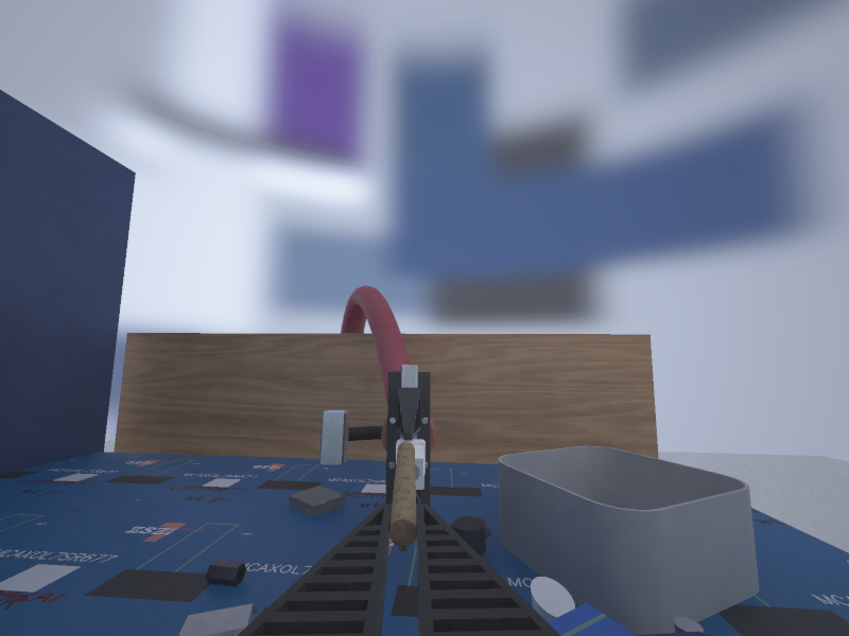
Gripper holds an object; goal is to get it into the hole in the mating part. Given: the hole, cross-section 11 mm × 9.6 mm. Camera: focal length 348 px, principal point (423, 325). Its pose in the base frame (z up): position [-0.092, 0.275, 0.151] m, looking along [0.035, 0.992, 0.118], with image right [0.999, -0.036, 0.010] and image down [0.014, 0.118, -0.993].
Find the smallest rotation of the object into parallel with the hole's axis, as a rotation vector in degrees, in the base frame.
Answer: [0, 0, 0]
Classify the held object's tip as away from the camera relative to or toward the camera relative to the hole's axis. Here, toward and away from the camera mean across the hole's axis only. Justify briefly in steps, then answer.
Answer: Tip at (406, 449), hole at (410, 474)
Gap along the axis ≈ 0.2 mm
Pushed straight in, it lands at (406, 449)
Its miss has a component of 24.4 px toward the camera
Scale that way ≈ 1.88 px/mm
Offset = 24.4 / 1.88 = 13.0 mm
So: toward
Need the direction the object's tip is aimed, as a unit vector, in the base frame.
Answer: [0.00, 0.99, 0.14]
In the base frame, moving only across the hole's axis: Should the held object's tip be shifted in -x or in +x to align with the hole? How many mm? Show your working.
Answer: Move right ≈ 2.6 mm, along [1.00, 0.00, 0.00]
Move away from the camera ≈ 13.0 mm, along [0.00, 0.14, -0.99]
x: 2.6 × 1.0 + 13.0 × 0.0 = 2.6 mm
So: +x, 2.6 mm
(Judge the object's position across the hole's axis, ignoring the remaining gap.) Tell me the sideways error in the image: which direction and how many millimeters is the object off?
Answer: Left, 2.6 mm
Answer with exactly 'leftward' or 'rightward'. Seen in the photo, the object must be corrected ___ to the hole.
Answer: rightward
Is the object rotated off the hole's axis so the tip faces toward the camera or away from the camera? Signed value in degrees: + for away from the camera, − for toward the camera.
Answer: 0
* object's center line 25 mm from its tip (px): (405, 471)
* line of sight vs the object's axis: 21°
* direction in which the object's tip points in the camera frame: [-0.03, -0.02, 1.00]
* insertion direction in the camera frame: [-0.03, -0.02, 1.00]
